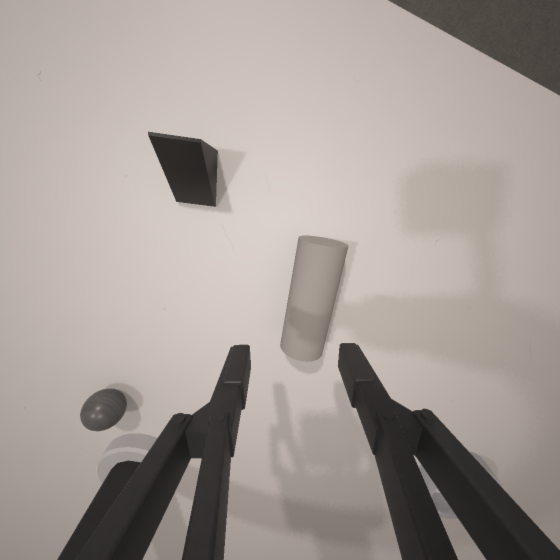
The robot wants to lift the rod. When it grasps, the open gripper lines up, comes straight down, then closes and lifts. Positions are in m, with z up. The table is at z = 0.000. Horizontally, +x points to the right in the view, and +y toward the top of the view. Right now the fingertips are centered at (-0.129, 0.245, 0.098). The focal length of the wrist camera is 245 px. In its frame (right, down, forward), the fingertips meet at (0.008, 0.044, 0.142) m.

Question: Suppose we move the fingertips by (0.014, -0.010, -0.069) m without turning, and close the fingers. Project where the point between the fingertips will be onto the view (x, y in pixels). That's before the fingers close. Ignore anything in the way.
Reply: (304, 314)

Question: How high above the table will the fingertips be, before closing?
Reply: 0.029 m

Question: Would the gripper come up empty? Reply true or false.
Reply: true

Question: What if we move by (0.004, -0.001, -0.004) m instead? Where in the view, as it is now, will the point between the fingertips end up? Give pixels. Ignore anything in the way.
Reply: (301, 354)

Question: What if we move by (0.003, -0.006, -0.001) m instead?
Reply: (299, 363)

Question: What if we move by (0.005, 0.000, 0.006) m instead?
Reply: (303, 362)

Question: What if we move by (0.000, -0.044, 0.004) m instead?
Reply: (293, 417)
